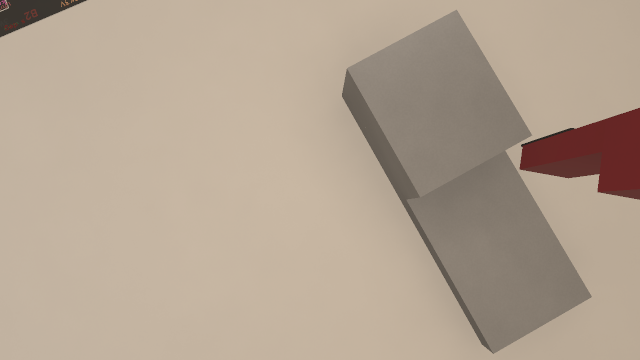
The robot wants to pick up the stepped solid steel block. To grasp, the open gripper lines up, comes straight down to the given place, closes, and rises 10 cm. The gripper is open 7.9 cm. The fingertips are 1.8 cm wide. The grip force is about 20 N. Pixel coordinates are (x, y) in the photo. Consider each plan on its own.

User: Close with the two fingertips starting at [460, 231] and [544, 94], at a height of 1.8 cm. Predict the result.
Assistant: It slips out as the fingers close.

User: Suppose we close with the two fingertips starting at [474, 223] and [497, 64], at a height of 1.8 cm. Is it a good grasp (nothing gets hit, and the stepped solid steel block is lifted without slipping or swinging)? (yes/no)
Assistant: no
